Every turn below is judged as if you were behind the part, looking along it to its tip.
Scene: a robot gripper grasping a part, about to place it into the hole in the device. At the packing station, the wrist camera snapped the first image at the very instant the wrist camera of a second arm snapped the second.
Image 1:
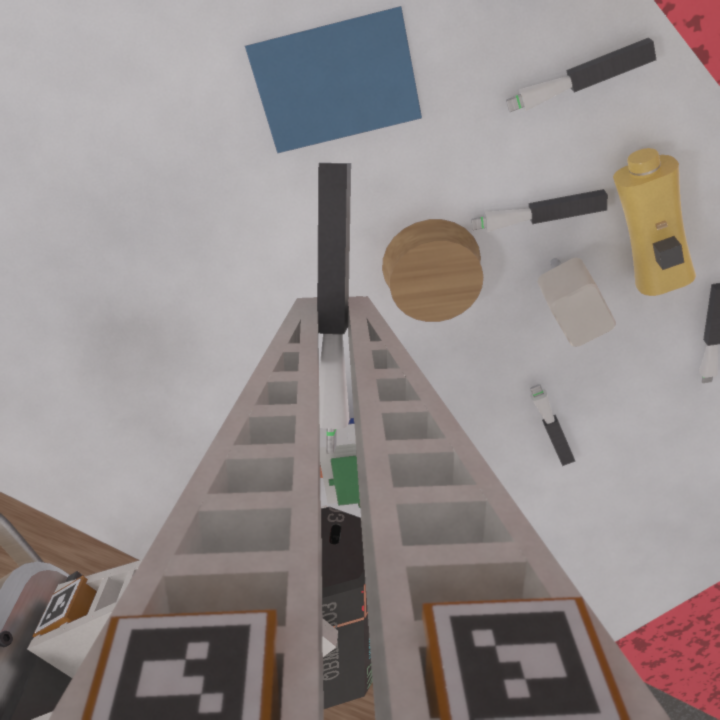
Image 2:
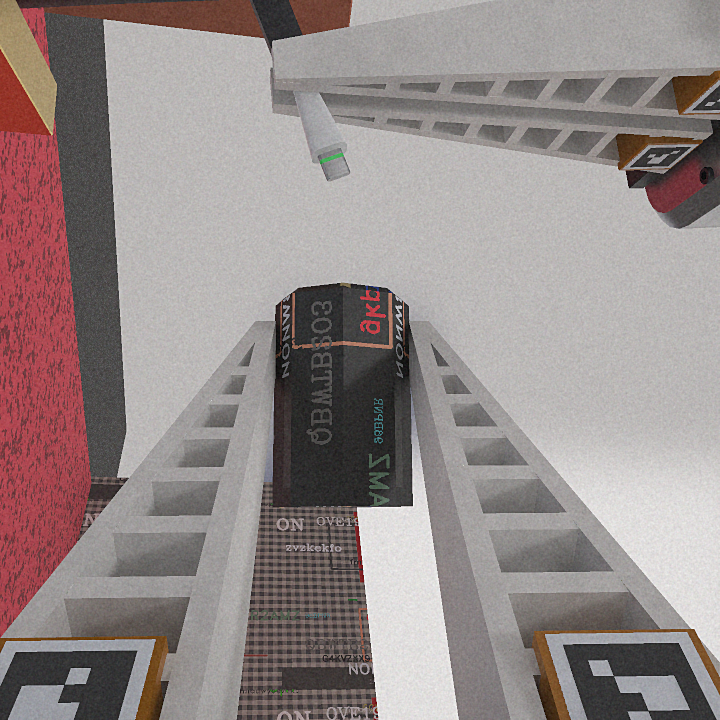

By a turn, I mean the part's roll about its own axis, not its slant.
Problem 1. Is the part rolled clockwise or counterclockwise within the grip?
Clockwise
